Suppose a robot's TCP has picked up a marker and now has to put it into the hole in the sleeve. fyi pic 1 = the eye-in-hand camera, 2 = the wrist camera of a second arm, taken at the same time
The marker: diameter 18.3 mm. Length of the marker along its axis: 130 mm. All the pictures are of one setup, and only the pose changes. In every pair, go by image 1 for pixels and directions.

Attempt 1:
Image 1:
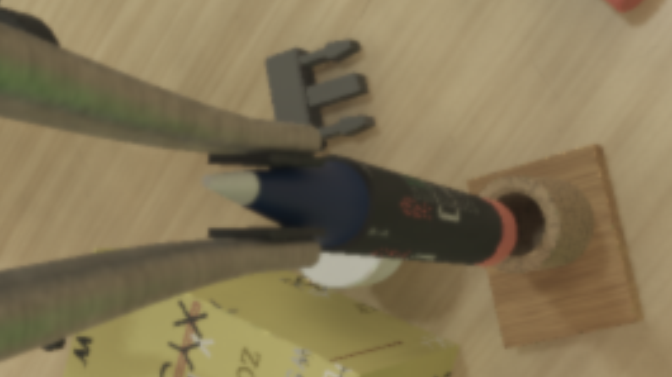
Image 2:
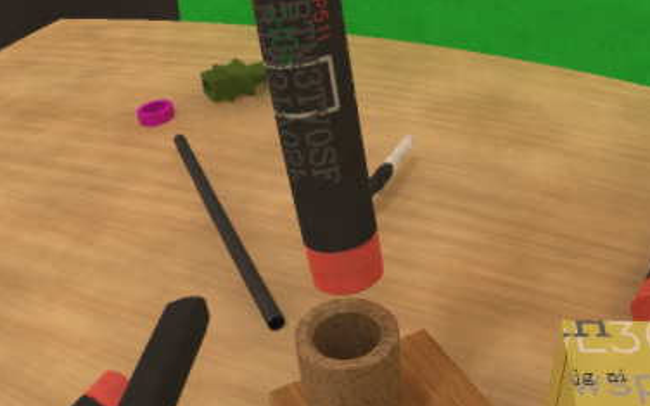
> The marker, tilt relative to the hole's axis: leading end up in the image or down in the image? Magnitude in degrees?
down, 4.6 deg
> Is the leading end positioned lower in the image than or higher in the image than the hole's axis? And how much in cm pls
lower, 0.2 cm
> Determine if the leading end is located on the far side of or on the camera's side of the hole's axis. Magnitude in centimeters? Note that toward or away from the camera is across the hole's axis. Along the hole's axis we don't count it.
0.0 cm
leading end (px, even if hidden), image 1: (485, 233)
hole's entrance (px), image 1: (512, 224)
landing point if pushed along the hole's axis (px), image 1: (511, 231)

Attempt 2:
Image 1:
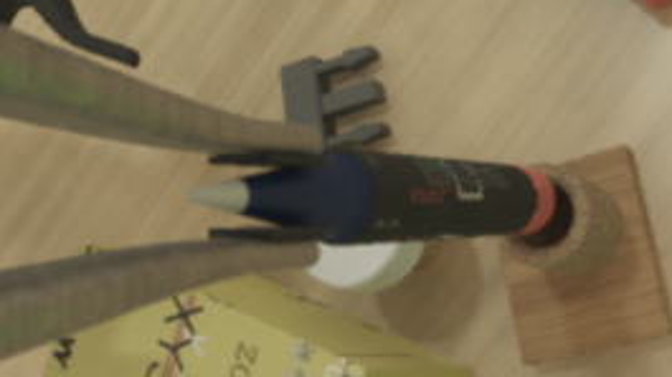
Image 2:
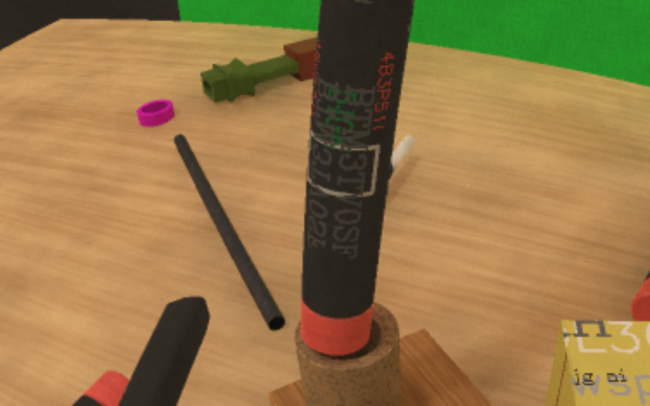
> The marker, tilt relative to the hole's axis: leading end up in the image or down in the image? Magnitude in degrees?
up, 7.6 deg
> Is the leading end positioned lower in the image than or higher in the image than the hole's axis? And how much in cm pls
higher, 0.2 cm
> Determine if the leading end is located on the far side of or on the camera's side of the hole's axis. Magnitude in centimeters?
far side, 0.4 cm
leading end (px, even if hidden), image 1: (523, 199)
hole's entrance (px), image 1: (538, 214)
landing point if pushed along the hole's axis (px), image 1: (527, 201)

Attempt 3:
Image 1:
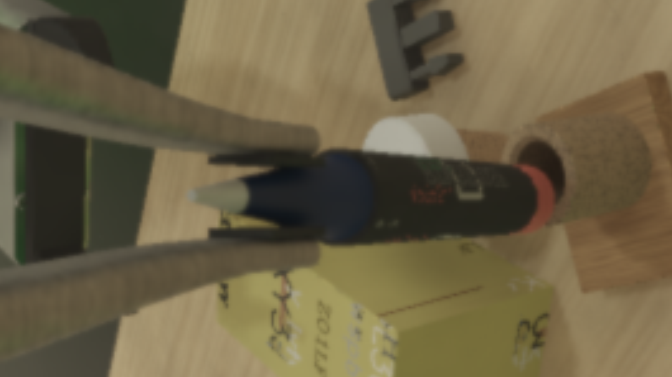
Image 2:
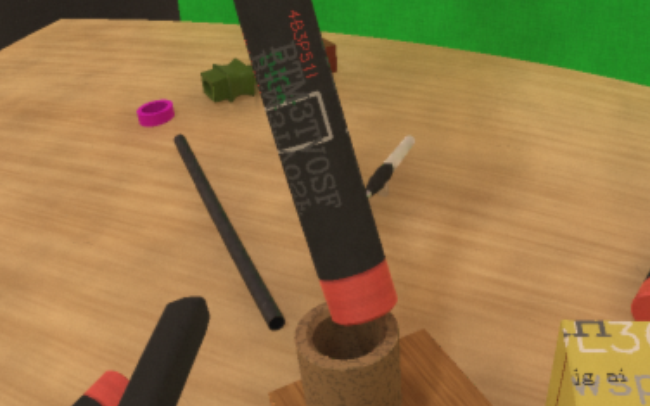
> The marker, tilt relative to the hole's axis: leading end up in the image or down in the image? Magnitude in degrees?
down, 5.1 deg
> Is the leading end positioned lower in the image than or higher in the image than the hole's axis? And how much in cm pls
lower, 0.6 cm
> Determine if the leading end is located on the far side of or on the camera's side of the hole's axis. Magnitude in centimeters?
far side, 0.1 cm
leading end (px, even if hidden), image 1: (523, 199)
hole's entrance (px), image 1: (535, 175)
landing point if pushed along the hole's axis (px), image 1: (537, 196)

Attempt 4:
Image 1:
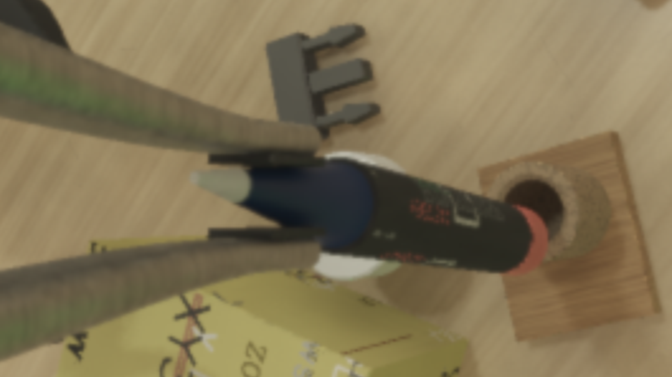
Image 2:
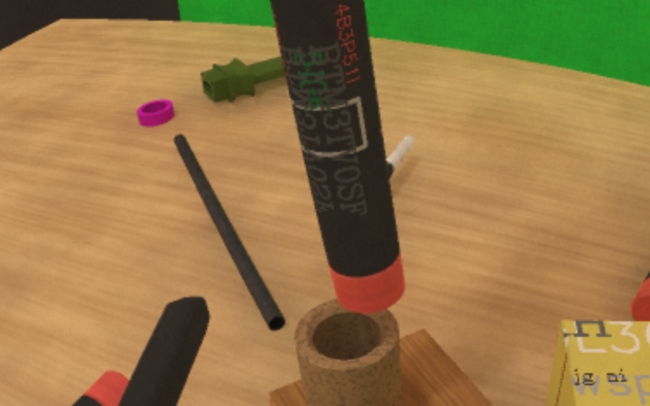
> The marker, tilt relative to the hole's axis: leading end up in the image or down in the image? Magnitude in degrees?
down, 6.1 deg
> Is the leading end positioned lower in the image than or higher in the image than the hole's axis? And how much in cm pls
lower, 0.8 cm
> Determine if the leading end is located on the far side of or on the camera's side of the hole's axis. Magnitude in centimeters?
0.0 cm
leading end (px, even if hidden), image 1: (517, 241)
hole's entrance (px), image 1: (530, 212)
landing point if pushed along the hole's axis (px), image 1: (531, 240)

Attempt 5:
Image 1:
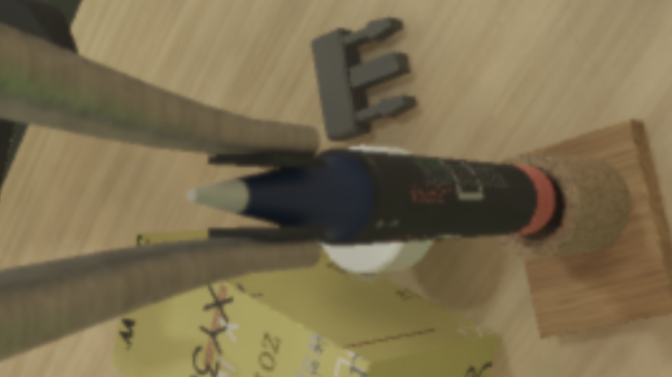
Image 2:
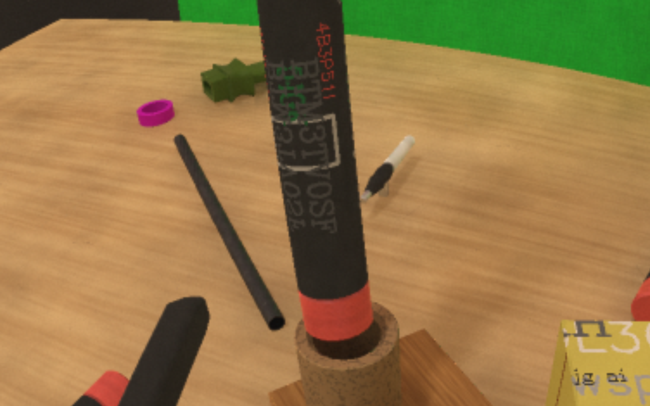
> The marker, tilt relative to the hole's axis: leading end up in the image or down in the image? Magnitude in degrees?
down, 0.5 deg
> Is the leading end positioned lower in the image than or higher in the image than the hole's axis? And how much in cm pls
higher, 0.2 cm
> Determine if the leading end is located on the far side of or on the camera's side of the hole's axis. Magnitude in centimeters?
0.0 cm
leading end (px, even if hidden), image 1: (523, 199)
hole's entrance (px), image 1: (531, 206)
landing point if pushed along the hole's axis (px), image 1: (530, 199)

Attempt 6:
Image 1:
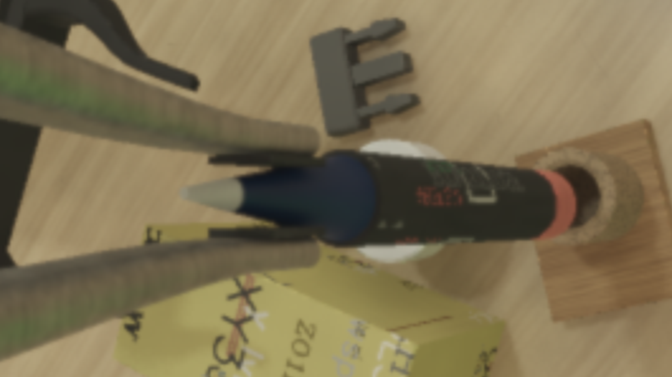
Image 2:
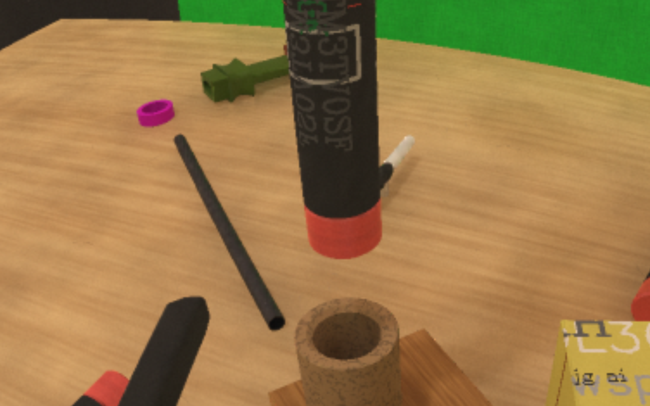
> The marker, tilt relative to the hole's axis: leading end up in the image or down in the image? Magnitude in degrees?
down, 0.8 deg
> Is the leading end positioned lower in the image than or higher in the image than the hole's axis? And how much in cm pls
lower, 0.2 cm
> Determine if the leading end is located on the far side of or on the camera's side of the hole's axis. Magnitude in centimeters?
camera's side, 0.3 cm
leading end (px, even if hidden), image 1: (545, 205)
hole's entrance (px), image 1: (567, 196)
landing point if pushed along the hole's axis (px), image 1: (578, 205)
